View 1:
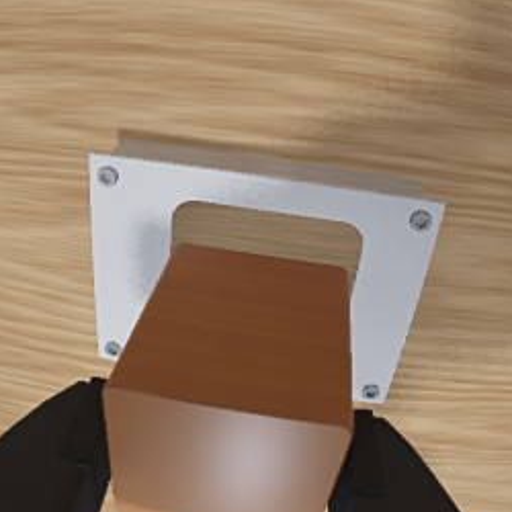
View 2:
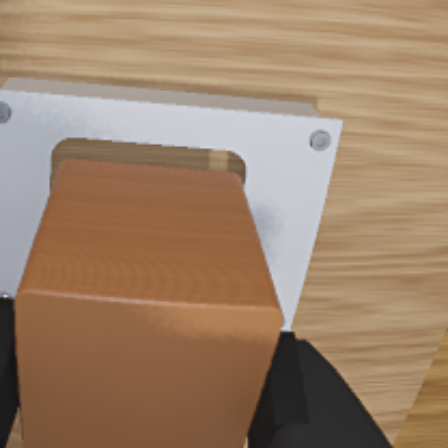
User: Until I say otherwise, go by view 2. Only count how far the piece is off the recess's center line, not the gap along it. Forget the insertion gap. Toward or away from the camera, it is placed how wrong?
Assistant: Too much toward the camera
